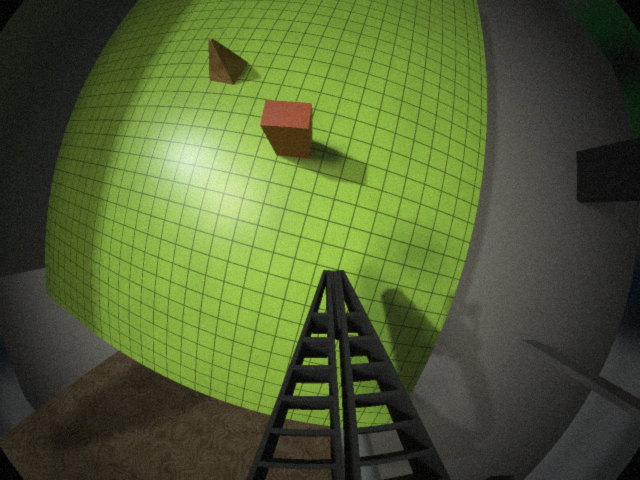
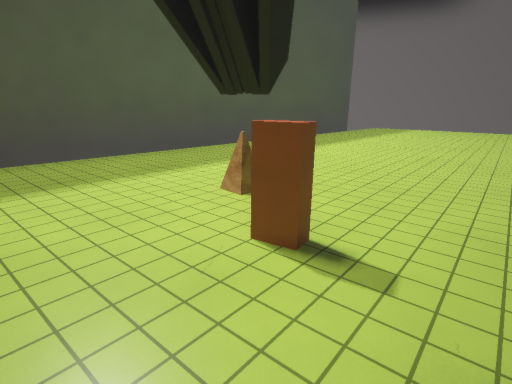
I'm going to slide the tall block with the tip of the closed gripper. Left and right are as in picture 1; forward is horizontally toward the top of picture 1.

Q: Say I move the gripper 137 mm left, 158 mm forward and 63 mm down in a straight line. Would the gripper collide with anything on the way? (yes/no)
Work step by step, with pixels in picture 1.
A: Path of the gripper's tip: (332, 277) to (183, 92)
Height above the table: 79 mm to 16 mm
Nothing is in the way.
Answer: no
